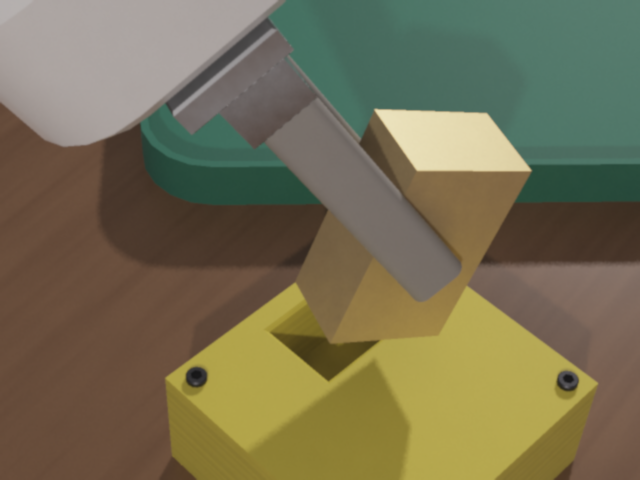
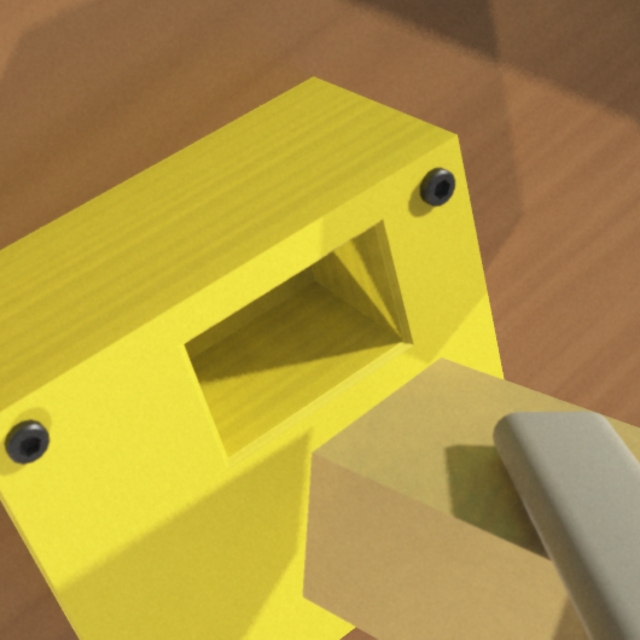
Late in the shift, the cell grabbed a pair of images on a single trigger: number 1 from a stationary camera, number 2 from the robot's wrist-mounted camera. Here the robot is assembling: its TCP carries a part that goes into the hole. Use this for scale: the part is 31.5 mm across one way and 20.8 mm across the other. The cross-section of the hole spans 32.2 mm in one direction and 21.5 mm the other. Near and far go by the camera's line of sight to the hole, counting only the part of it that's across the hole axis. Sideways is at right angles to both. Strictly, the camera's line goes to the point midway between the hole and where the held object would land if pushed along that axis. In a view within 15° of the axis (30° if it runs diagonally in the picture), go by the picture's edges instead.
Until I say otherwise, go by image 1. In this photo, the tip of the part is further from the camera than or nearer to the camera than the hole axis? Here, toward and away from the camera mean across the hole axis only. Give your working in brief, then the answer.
Image 1: leading end at [367, 308], hole at [343, 319]
Image 2: leading end at [375, 470], hole at [304, 345]
Let g be the gap along the axis, d the offset away from image 1's camera, and s the offset to the right in image 1
s ≈ 5.8 mm
In image 1 it looks 3.1 mm out along the axis: 0.62 g + 0.78 d - 0.01 s = 3.1
In image 2 it looks 17.1 mm out along the axis: 0.71 g - 0.17 d + 0.69 s = 17.1
Solving: g = 16.3 mm, d = -8.9 mm
So: nearer

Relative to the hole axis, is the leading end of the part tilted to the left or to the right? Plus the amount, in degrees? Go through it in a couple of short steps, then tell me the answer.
Leading end at [367, 308]
50 mm back along its center line: [448, 149]
If it were straight, that would be at [380, 164]
The difference has a component of 68.0 px to the right
At about 4.57 px/mm, that's 68.0 / 4.57 = 14.9 mm
Its back end leans asin(14.9 / 50) = 17° that way, so its leading end points to the left
So: left, 17°

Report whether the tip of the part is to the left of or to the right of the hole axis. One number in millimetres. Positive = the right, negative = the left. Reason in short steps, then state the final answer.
Leading end at [367, 308], hole at [343, 319]
Gap along the axis ≈ 16.3 mm
Pushed straight in, it lands at [363, 349]
Its miss has a component of 22.7 px to the right
Scale that way ≈ 3.92 px/mm
Offset = 22.7 / 3.92 = 5.8 mm
So: 5.8

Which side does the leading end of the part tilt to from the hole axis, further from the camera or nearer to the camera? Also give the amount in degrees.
nearer, 11°

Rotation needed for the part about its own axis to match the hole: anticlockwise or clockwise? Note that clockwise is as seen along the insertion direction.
anticlockwise

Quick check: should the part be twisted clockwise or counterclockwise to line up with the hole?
counterclockwise
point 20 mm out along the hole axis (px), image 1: [346, 269]
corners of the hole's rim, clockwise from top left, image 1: [268, 329], [356, 264], [415, 310], [328, 379]
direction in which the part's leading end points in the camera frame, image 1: [-0.34, 0.74, 0.58]
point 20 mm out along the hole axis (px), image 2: [396, 416]
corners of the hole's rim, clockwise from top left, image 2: [187, 347], [378, 227], [407, 343], [231, 461]
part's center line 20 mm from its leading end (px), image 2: [520, 535]
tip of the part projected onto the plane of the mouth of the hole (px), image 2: [304, 409]

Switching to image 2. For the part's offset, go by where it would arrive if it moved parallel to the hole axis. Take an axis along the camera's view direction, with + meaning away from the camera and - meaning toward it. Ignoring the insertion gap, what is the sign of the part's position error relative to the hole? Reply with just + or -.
+
